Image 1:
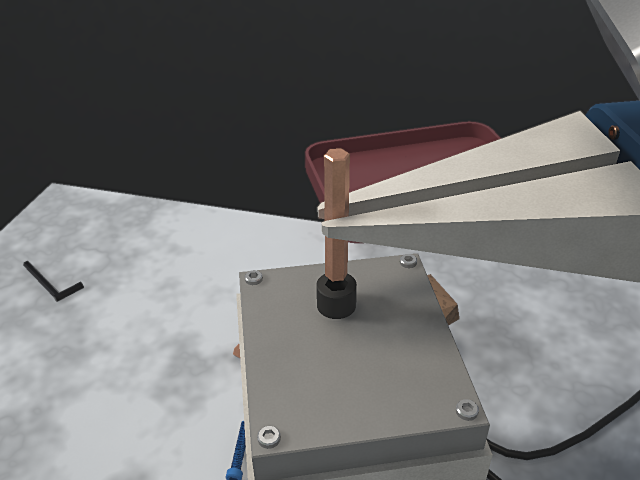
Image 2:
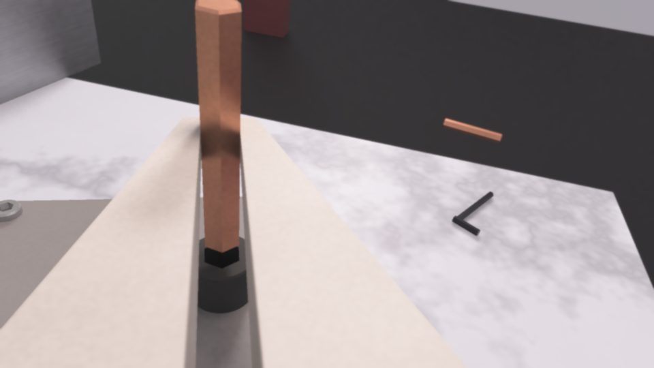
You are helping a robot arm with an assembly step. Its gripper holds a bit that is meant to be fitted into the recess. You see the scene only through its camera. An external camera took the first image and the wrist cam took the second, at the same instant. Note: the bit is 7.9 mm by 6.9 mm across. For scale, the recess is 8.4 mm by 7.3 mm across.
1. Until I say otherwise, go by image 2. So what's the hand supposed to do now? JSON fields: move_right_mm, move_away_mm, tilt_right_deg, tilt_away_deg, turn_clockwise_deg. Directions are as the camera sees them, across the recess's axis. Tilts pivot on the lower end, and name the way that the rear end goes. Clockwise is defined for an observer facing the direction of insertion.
{"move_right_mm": -0.1, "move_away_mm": -0.1, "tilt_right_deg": 0, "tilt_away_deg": 0, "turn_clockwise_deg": 0}
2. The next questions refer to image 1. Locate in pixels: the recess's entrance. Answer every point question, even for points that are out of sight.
x=336, y=283
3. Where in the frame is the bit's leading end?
x=336, y=275
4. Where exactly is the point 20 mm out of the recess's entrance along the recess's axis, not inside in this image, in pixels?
x=336, y=239
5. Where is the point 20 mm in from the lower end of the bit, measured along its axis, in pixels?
x=336, y=229
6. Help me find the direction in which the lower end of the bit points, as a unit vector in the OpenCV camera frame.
[0.00, 0.78, 0.62]
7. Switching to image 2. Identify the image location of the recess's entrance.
x=221, y=254
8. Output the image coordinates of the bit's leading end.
x=222, y=240
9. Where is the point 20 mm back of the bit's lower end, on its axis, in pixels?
x=220, y=161
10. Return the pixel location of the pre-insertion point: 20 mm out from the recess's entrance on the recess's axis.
x=220, y=178
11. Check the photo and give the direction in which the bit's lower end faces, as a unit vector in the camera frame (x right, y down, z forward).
[-0.11, 0.81, 0.58]
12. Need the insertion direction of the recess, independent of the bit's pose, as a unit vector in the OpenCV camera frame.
[-0.11, 0.81, 0.58]
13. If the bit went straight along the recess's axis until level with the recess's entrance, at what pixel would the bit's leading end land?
x=222, y=254
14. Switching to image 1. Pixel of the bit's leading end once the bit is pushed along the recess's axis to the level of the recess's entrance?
x=336, y=283
